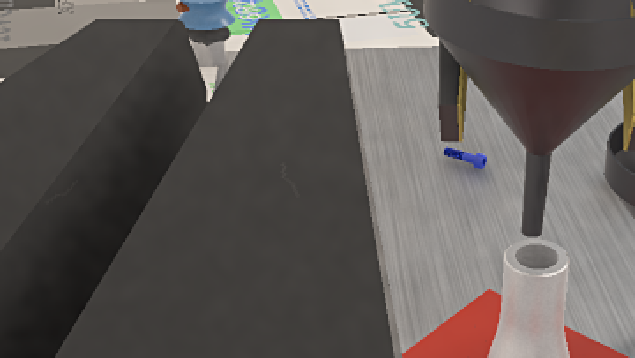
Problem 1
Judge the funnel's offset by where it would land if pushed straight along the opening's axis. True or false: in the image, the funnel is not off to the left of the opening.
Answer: False

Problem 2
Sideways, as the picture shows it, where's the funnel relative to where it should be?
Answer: Too far left

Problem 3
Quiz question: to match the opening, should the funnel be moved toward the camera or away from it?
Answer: Away from it

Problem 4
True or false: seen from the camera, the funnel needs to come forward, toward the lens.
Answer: False
